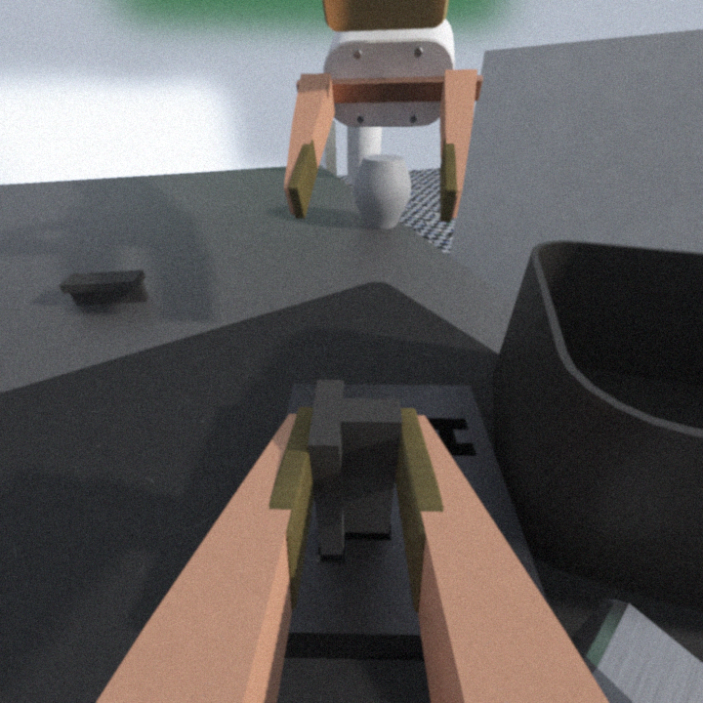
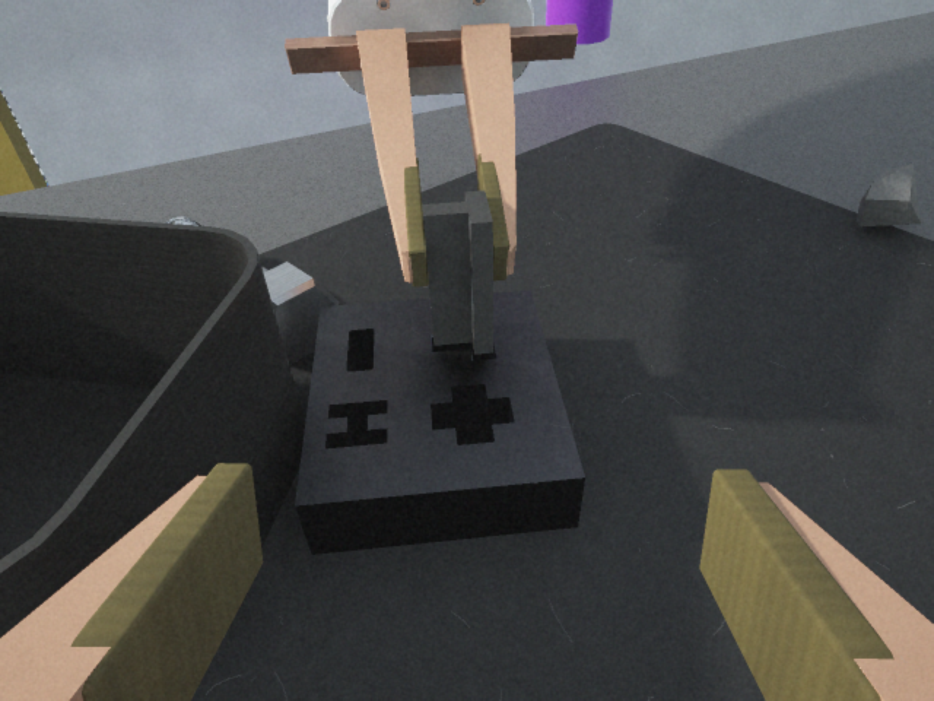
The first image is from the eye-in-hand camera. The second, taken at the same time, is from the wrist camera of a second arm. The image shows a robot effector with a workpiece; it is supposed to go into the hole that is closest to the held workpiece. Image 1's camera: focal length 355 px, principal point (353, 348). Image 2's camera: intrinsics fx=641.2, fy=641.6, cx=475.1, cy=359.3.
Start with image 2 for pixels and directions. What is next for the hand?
It's lined up and straight, so slide it straight in.
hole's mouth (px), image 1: (355, 525)
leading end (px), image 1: (355, 520)
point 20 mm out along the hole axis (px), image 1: (356, 487)
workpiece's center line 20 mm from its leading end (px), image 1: (356, 482)
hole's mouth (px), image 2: (461, 341)
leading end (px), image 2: (461, 336)
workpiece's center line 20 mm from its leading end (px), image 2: (459, 287)
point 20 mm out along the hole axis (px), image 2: (459, 292)
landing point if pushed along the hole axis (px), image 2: (461, 341)
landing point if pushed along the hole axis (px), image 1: (355, 524)
